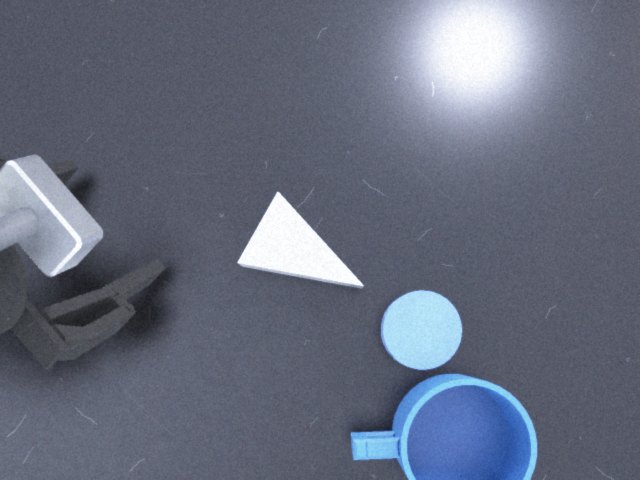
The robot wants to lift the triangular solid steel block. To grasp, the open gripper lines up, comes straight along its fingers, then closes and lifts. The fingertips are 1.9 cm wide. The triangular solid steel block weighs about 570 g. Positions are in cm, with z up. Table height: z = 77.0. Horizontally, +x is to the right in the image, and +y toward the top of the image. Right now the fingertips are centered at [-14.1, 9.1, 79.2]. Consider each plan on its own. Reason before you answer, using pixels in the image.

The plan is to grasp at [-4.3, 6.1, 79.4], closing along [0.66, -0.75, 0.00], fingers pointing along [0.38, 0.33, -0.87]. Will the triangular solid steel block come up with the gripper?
Open fingertips: [218, 221] and [298, 313]
Their height above the table: 2.4 cm
Way in: clear.
The fingers overlap it by 1.3 cm from their tips.
They meet a corner or a slope.
That's too steep for friction to hold.
Answer: No.

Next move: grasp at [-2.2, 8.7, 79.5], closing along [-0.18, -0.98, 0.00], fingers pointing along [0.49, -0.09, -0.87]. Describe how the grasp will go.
Open fingertips: [280, 287] and [302, 167]
Their height above the table: 2.5 cm
Way in: clear.
The fingers overlap it by 1.8 cm from their tips.
Width at the pads: 4.9 cm
Once gripped, the pads press on it head-on.
Weight: about 570 g
Center of mass: [293, 249]
The pads can hold that.
Answer: It's held firmly, and lifts cleanly.

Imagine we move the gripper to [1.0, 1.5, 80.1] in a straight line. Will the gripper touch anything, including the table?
Path of the gripper's tip: [110, 222] to [340, 338]
Height above the table: 2.2 cm to 3.1 cm
After 12.3 cm, a finger hits the triangular solid steel block at [244, 251].
Answer: Yes
